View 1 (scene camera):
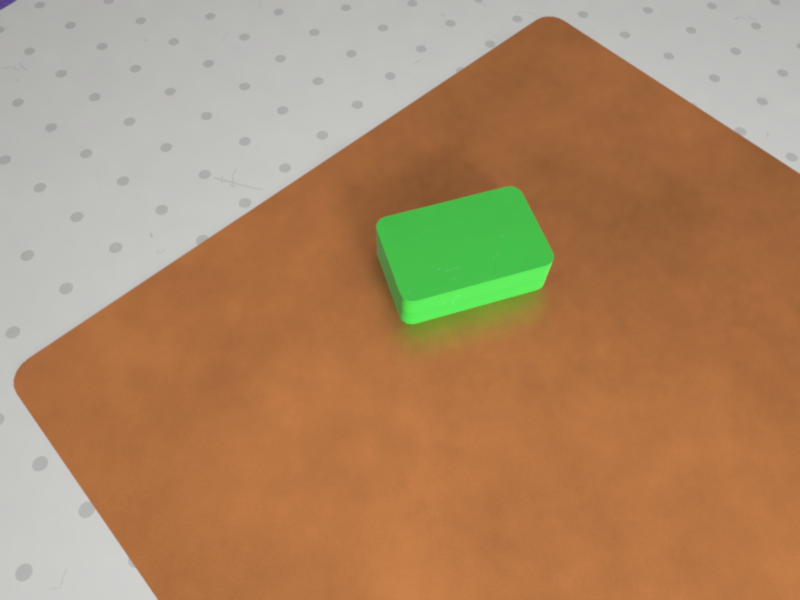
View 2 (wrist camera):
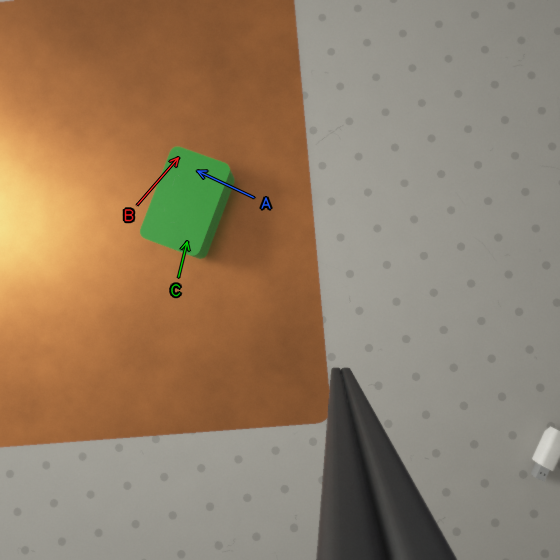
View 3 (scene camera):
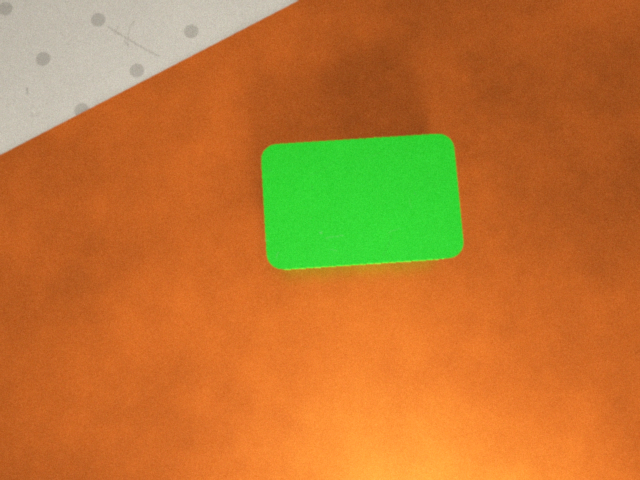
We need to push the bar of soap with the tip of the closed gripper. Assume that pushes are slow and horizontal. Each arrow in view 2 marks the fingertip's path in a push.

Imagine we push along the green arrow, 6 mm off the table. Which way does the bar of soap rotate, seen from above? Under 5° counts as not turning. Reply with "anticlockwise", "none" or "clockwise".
none
